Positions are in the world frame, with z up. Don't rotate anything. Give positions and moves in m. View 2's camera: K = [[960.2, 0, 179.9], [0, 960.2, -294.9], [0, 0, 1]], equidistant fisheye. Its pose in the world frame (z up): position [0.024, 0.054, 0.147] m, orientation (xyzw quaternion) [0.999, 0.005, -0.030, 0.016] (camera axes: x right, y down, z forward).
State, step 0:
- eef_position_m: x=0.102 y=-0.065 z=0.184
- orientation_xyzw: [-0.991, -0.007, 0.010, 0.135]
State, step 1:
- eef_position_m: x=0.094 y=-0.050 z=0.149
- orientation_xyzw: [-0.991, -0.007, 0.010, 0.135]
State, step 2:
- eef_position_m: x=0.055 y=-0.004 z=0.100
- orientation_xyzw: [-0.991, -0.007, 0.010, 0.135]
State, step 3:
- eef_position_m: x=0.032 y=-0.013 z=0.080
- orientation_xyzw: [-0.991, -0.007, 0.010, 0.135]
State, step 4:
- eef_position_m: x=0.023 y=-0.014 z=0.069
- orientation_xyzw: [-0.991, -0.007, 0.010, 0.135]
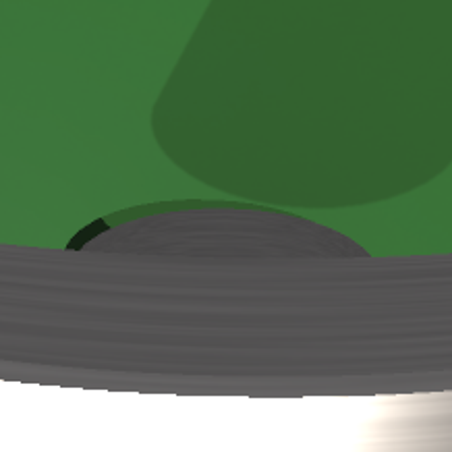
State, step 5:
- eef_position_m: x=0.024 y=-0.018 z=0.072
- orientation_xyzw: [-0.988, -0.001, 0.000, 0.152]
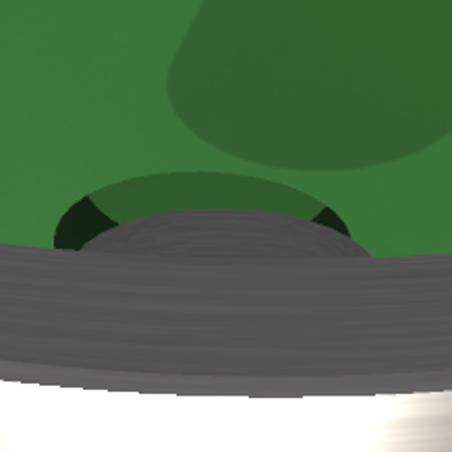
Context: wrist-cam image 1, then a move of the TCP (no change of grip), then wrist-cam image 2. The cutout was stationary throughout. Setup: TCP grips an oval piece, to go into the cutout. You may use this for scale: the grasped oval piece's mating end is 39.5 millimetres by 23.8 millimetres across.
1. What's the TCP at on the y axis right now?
-0.018

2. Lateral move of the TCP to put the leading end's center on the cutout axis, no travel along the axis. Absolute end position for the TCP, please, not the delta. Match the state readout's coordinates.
x=0.021 y=-0.018 z=0.072
